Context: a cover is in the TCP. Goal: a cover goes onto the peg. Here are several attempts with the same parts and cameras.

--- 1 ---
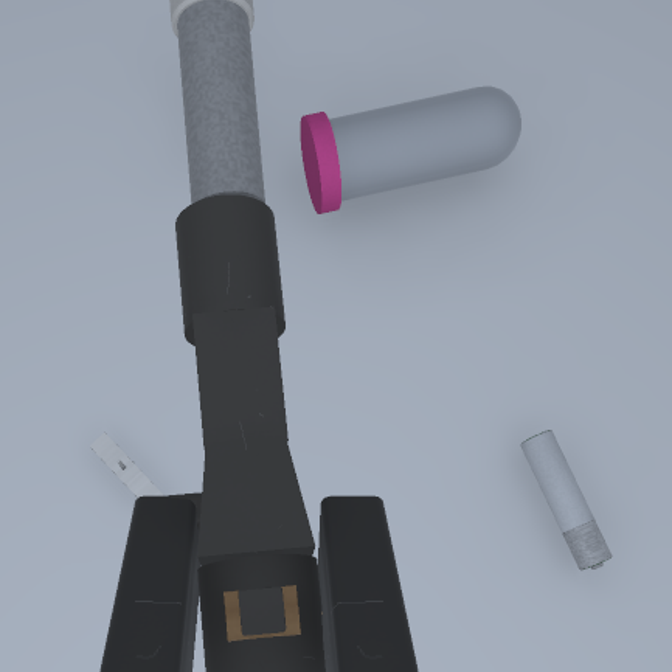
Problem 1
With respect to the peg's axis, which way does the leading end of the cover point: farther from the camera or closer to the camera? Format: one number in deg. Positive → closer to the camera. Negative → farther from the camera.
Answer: -3.4
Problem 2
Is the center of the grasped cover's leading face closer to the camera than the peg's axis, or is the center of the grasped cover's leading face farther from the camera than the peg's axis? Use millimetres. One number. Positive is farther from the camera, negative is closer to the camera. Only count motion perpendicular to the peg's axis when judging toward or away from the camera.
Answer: -1.5
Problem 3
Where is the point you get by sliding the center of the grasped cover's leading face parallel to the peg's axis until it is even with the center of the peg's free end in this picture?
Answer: (223, 206)

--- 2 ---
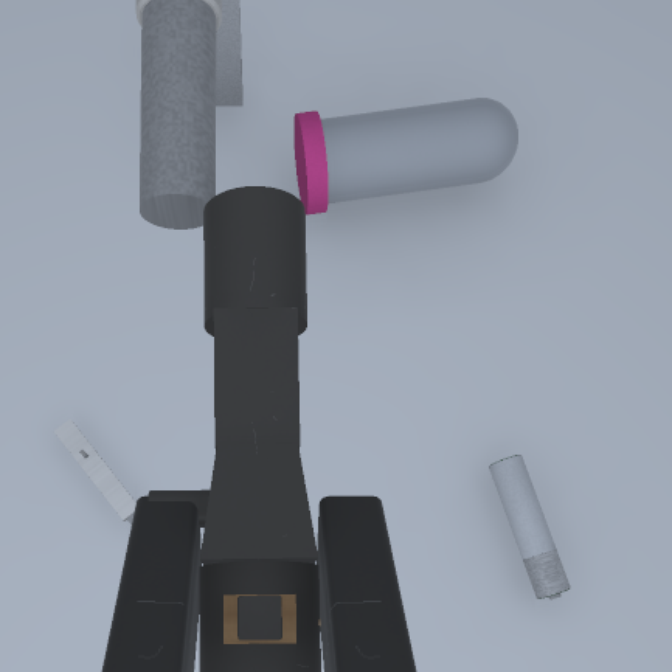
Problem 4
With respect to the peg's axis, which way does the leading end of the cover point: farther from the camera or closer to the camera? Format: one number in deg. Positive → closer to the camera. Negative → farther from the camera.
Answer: -0.9
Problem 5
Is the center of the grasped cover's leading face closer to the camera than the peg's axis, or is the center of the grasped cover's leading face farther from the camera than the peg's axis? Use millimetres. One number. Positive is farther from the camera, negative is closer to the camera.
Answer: -1.8
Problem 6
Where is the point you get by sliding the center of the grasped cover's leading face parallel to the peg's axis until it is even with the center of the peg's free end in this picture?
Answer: (254, 209)

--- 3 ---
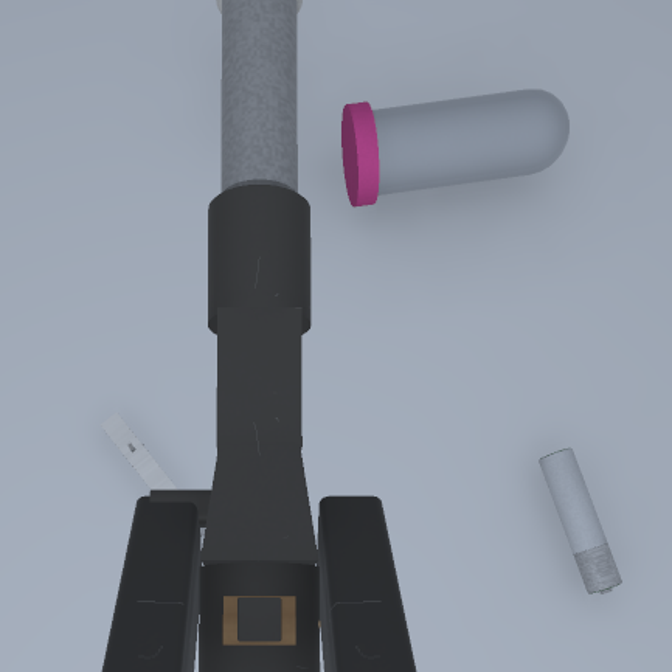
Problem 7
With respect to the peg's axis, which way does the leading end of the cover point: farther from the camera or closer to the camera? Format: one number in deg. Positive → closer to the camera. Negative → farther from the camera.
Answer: 0.0
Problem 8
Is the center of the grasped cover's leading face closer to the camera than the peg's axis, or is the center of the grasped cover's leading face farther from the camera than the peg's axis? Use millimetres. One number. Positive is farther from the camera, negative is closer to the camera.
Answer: 0.0
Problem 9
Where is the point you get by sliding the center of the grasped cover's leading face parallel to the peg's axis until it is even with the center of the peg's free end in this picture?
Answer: (259, 198)

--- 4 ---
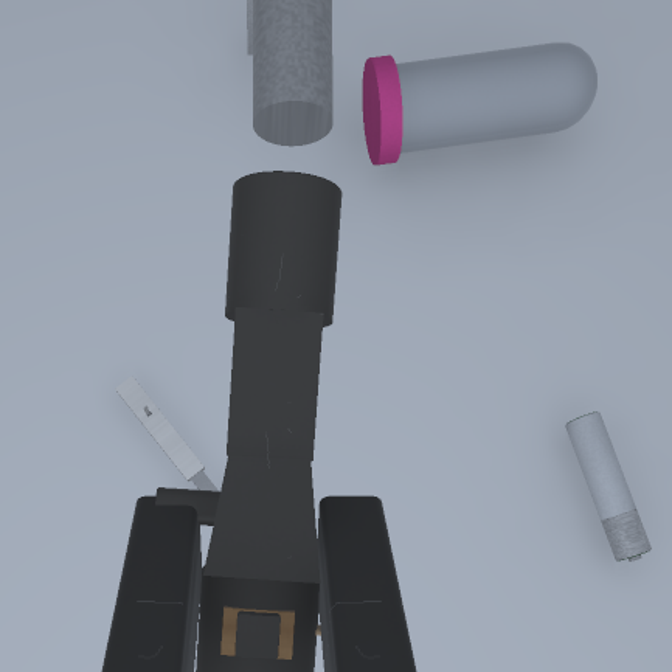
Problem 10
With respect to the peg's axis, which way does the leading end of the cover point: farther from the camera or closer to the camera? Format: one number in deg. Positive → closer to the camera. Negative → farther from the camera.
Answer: +9.9
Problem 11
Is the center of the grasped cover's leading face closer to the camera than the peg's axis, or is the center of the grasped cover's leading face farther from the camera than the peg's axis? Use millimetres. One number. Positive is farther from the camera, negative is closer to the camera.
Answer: -2.3
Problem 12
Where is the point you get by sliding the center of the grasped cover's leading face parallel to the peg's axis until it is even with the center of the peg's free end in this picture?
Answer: (287, 117)

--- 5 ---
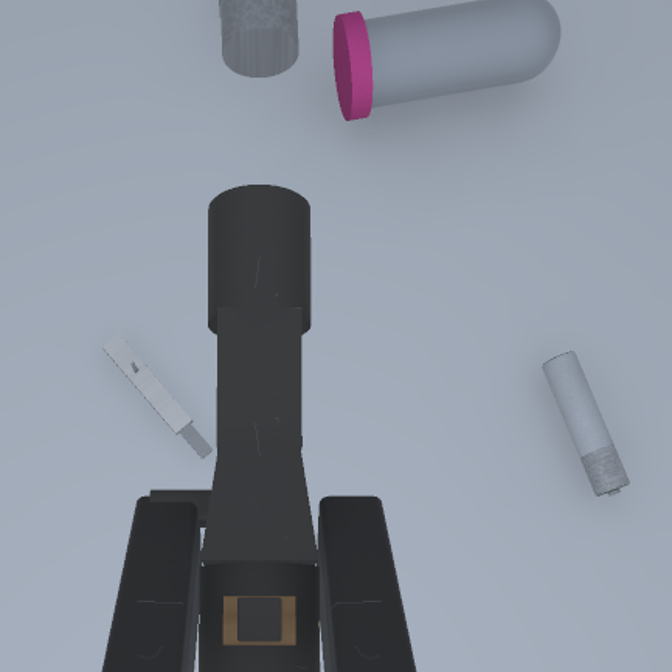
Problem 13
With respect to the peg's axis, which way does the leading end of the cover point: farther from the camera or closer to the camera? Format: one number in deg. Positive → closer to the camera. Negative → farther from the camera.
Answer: 0.0
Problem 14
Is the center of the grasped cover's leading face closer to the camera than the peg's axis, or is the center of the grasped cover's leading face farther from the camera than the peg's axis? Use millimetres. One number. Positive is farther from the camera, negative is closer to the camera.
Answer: +2.5
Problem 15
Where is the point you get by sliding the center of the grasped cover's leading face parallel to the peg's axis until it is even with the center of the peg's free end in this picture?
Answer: (253, 63)

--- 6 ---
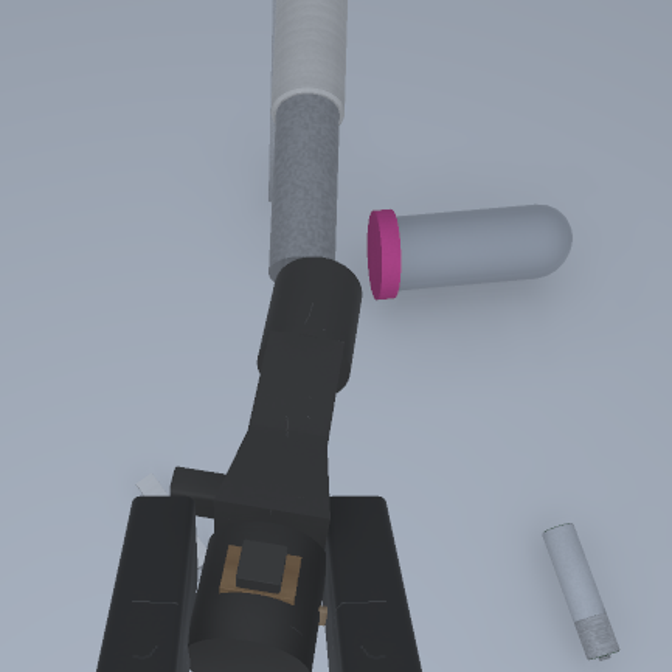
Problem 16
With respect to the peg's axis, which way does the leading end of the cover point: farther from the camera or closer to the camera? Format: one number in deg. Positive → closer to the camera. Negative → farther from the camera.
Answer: -19.2
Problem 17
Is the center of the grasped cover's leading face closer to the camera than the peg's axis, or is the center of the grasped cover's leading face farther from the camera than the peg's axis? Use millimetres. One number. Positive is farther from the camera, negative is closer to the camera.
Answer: +0.2
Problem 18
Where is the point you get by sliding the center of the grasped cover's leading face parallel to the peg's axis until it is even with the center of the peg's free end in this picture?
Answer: (318, 274)

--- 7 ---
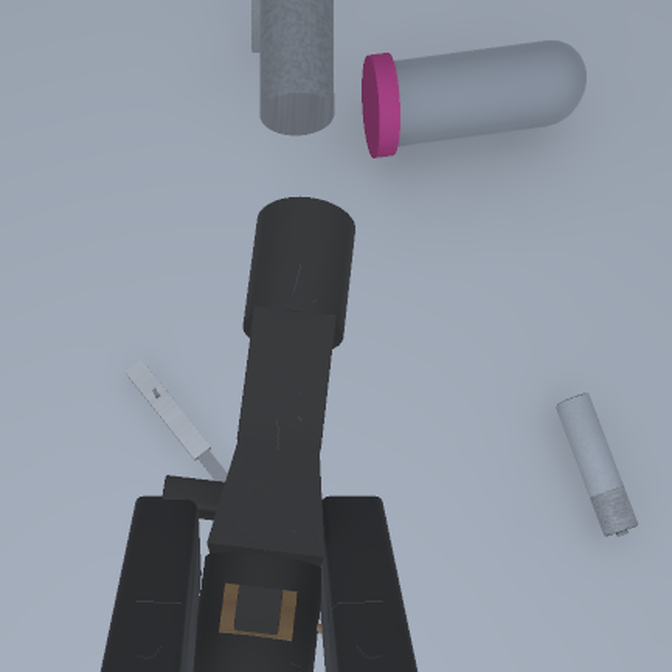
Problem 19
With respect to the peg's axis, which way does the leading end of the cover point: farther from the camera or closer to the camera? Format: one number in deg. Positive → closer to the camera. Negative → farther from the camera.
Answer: -5.5
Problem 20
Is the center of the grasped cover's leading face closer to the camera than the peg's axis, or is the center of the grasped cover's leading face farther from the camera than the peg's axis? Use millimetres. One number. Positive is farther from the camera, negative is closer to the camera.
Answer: +1.9
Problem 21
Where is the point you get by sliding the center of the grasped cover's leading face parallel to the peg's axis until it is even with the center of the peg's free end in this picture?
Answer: (305, 120)

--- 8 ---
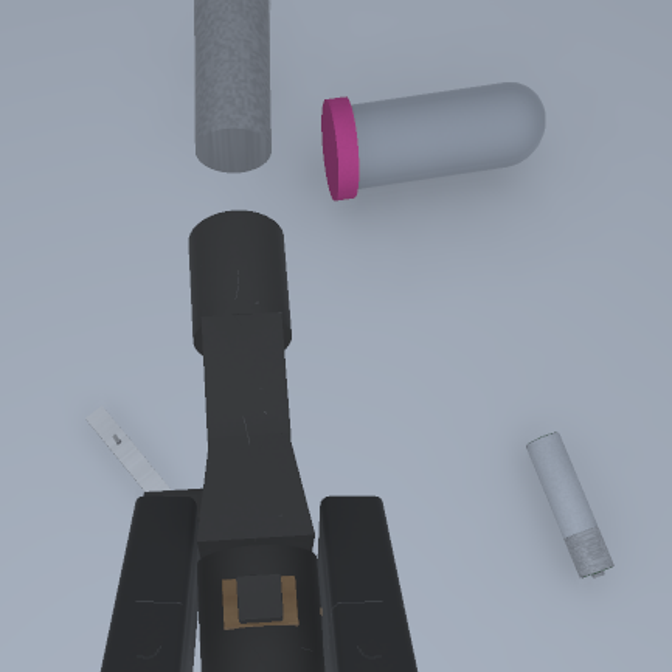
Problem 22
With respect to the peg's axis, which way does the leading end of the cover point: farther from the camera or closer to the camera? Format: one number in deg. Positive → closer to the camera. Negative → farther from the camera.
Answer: -8.1
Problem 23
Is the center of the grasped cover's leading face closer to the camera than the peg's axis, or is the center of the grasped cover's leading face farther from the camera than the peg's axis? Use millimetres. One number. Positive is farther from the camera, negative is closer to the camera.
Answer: +12.2
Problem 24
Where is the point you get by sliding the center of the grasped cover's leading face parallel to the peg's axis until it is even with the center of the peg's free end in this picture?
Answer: (235, 188)
